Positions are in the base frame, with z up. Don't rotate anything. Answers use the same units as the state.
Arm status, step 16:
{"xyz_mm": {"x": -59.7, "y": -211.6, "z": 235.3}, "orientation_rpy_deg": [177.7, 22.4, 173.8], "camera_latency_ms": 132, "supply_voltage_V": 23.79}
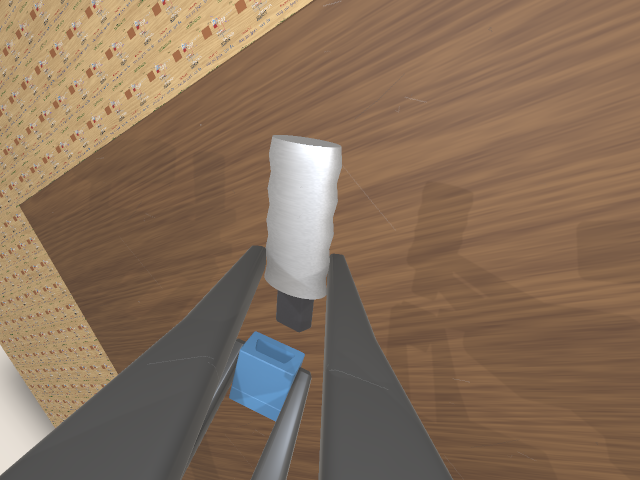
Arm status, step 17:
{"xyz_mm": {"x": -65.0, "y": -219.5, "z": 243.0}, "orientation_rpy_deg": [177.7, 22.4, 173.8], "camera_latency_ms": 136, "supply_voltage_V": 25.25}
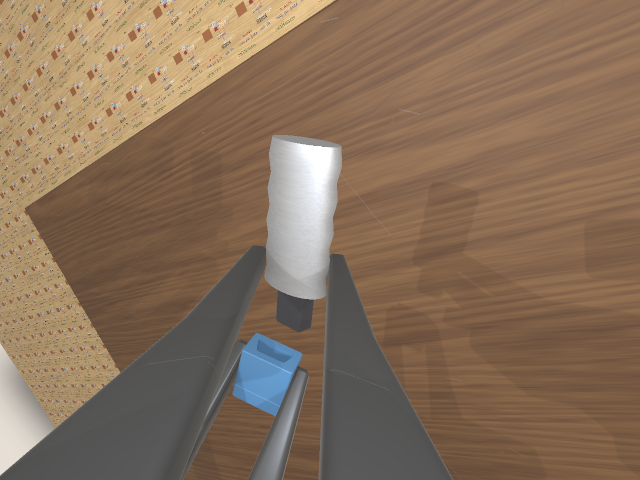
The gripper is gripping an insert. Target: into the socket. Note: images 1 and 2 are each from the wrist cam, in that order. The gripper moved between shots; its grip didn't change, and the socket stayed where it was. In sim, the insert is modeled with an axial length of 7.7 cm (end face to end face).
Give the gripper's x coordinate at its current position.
-65.0 mm

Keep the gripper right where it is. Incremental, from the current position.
{"x": 0.0, "y": 0.0, "z": 0.0}
